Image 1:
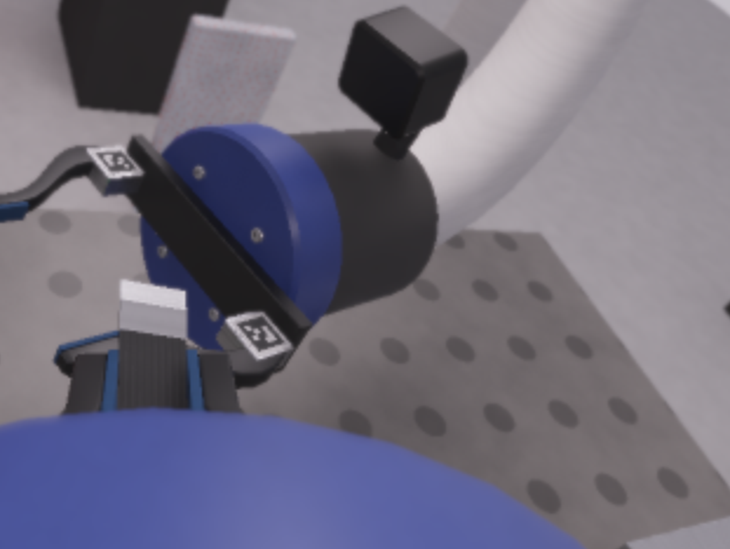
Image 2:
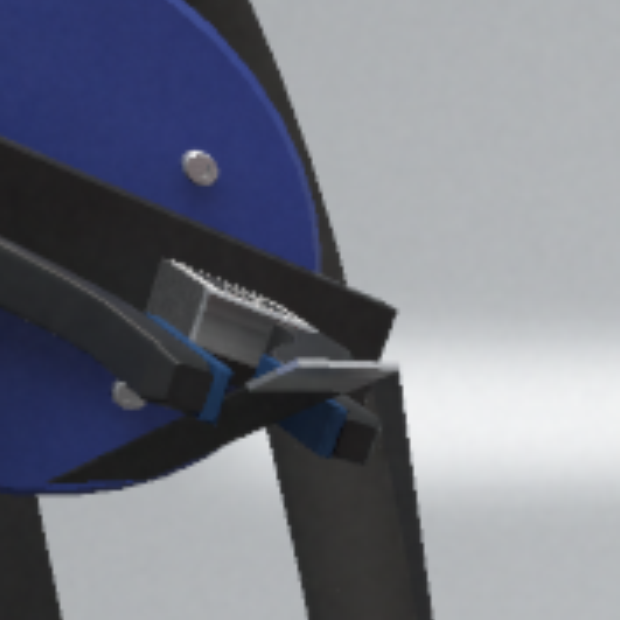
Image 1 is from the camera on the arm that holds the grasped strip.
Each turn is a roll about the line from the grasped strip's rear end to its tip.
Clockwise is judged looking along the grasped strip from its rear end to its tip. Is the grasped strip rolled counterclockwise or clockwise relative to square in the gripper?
clockwise
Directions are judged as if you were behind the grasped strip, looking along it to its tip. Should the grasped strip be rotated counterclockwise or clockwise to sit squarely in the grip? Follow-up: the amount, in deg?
counterclockwise, 19°
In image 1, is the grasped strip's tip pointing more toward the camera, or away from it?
away
